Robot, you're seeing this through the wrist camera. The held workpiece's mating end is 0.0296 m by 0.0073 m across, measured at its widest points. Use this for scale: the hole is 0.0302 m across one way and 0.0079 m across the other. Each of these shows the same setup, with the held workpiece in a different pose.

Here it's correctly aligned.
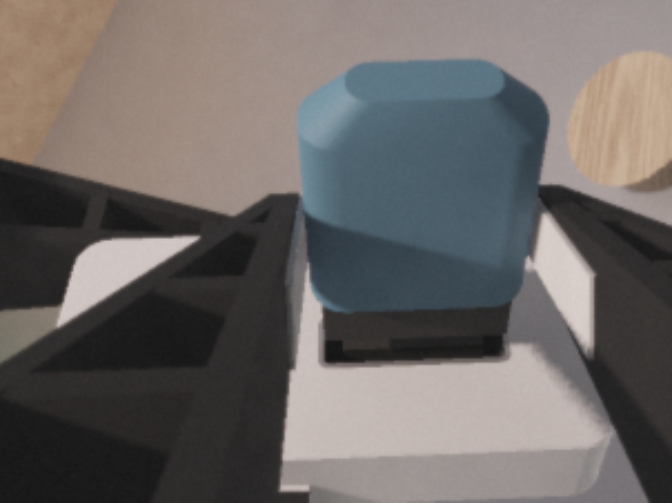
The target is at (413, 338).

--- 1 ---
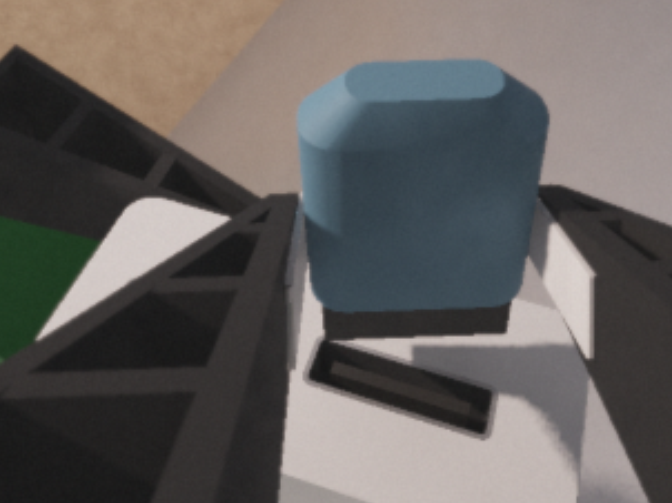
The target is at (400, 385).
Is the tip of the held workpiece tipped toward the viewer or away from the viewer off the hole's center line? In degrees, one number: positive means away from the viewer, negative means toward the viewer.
1
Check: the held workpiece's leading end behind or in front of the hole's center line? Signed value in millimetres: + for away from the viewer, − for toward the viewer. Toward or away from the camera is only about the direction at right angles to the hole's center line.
6.0
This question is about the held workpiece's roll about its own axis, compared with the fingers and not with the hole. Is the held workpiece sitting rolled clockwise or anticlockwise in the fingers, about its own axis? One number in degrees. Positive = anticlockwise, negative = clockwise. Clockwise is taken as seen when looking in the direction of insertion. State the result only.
0
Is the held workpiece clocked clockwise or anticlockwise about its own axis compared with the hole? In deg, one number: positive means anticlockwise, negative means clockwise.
19
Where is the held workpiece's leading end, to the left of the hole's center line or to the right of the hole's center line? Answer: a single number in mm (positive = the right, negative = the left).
0.6

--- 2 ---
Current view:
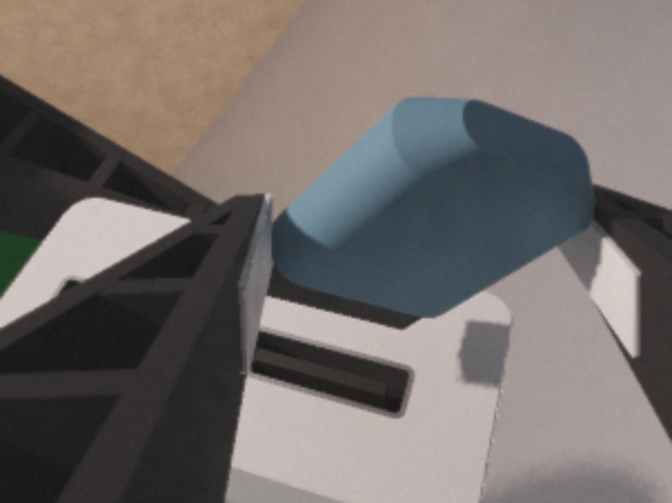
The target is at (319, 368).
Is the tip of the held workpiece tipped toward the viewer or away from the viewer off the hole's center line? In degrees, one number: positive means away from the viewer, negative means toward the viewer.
15
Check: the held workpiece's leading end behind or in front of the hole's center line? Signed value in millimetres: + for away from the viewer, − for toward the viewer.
5.4
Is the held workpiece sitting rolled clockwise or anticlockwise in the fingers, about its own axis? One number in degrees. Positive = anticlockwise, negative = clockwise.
-3
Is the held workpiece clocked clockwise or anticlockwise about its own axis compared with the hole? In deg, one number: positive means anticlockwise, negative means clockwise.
19
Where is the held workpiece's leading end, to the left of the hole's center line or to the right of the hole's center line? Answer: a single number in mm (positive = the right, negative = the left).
2.4

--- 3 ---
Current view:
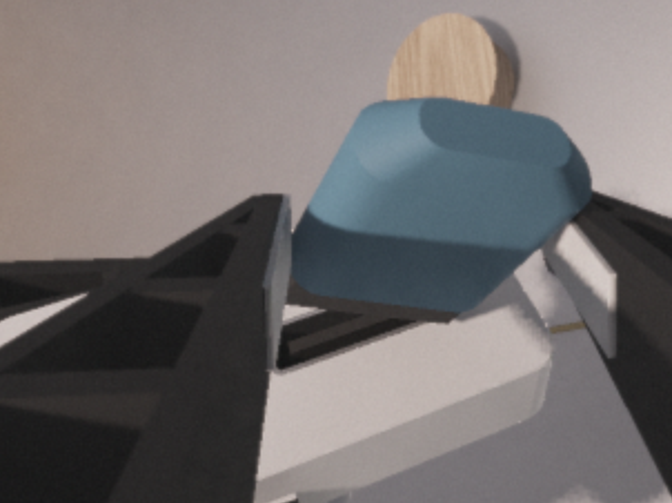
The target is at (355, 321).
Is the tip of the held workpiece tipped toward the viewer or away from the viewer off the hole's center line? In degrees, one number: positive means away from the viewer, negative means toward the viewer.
13
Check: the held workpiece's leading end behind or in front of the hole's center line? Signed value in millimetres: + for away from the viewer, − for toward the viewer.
0.8
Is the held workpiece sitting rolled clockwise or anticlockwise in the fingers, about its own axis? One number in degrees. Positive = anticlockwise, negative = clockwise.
-2
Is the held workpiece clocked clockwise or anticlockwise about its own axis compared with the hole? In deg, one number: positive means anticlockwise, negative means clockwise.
-19
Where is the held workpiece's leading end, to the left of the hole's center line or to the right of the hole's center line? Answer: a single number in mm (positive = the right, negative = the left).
1.9

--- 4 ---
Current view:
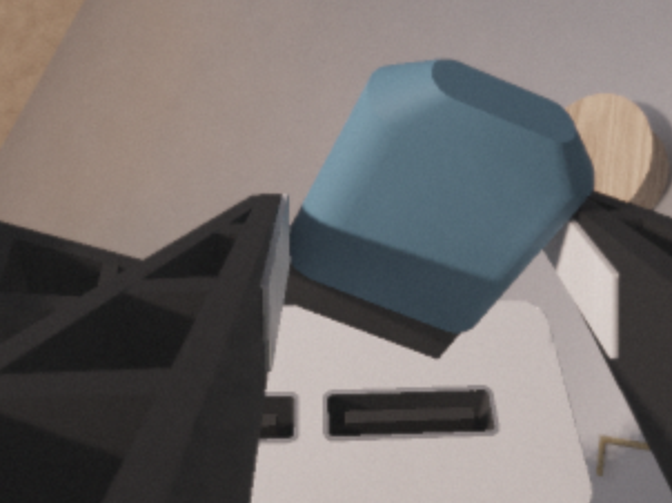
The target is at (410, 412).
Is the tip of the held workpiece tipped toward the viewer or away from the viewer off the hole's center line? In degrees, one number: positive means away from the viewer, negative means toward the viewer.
0
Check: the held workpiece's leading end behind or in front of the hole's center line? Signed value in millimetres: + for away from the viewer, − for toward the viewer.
0.5
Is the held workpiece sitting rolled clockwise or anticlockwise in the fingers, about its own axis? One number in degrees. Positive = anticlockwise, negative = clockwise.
-12
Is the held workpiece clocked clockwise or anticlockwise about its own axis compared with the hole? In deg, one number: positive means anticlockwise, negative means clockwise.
-13
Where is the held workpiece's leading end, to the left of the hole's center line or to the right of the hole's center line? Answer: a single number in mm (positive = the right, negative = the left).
-10.6

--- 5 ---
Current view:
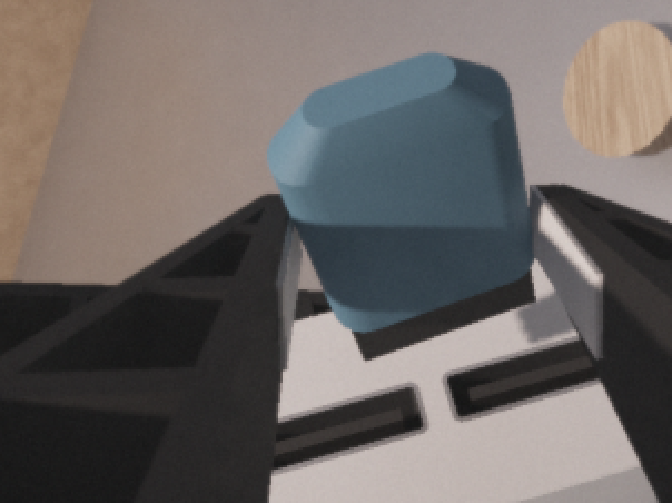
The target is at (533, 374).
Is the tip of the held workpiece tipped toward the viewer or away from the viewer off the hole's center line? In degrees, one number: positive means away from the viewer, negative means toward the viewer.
1
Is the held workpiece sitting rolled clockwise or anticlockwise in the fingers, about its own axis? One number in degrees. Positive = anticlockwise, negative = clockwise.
12
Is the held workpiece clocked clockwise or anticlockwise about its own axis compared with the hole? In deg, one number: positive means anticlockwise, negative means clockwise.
2
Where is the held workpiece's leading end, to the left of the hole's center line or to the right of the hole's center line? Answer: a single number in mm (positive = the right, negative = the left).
-14.3

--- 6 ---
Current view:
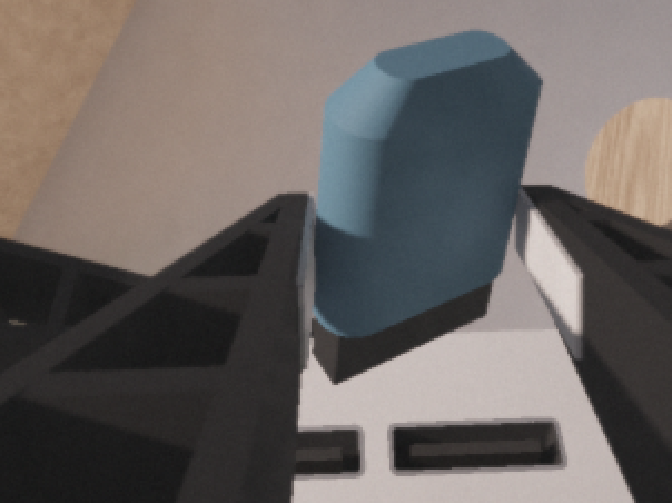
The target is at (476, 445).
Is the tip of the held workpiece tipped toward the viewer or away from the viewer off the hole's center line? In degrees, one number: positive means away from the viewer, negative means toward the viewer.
-10
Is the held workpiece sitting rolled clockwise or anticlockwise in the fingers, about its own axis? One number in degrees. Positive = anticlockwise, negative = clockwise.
30
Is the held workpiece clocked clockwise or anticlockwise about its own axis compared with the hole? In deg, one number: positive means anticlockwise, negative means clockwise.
30
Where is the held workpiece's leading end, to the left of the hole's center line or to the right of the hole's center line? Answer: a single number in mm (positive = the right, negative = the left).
-14.0
